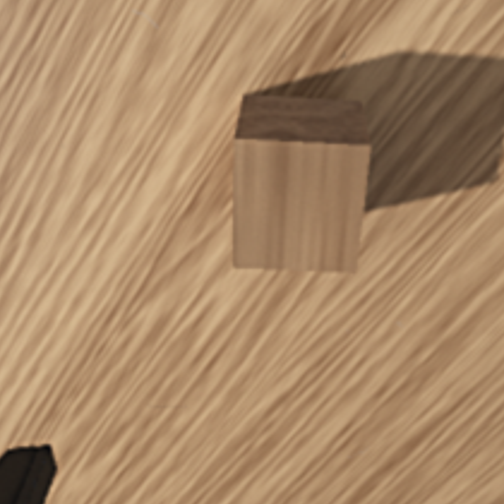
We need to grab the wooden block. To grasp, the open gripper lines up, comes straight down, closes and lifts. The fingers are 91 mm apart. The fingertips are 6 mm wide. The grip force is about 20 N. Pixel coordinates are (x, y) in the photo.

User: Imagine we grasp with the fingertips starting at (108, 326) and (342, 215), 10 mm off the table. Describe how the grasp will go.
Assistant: A finger hits the wooden block on the way in.
